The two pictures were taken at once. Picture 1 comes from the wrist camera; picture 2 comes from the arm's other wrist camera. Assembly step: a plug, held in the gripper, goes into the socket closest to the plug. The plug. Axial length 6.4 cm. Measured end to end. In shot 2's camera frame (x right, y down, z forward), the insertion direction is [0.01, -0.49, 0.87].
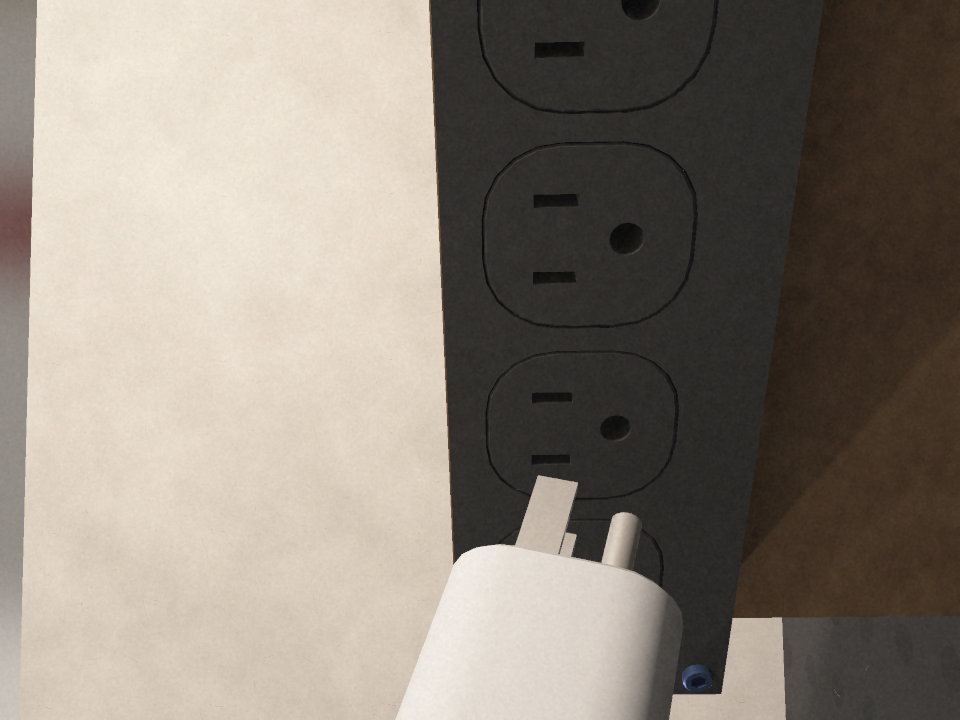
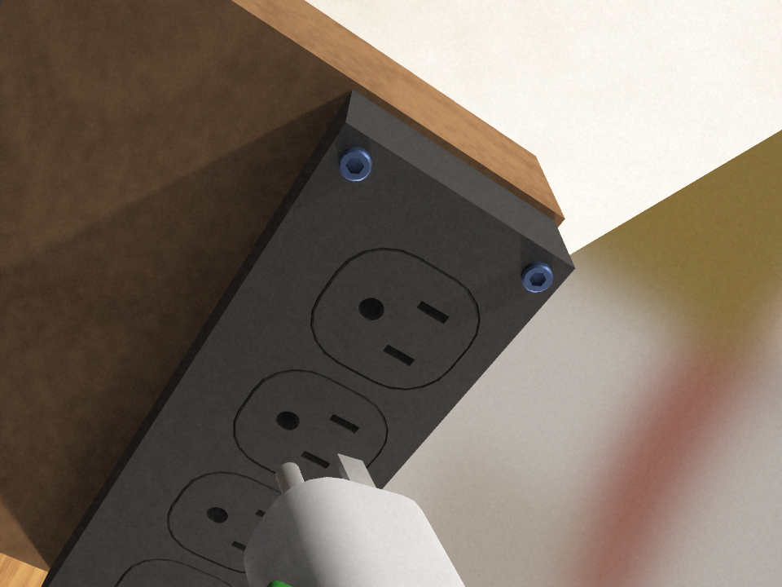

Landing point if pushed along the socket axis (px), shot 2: (319, 420)
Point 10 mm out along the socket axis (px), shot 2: (305, 462)
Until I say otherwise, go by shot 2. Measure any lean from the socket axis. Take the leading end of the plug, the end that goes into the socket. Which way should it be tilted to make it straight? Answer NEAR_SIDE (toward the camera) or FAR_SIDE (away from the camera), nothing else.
NEAR_SIDE
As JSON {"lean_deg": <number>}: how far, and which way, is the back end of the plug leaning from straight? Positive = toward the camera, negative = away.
{"lean_deg": 5}
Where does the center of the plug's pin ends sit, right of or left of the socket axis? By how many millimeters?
Right, 1.7 mm
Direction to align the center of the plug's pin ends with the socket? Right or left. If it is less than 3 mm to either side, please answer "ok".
ok
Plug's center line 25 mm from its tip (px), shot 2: (348, 567)
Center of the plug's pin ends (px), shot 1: (590, 513)
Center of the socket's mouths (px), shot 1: (581, 429)
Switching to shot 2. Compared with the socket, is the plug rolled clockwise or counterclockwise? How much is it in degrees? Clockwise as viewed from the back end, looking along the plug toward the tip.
0°
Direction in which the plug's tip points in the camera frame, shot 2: [-0.34, -0.43, 0.83]
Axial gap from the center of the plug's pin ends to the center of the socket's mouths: 18.1 mm
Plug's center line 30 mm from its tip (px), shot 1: (545, 682)
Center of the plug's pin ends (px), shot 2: (311, 477)
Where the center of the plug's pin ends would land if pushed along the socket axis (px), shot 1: (580, 448)
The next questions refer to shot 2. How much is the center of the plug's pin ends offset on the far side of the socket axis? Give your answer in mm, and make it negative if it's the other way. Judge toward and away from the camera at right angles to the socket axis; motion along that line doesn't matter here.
-3.6
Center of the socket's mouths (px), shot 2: (310, 432)
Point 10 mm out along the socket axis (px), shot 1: (586, 462)
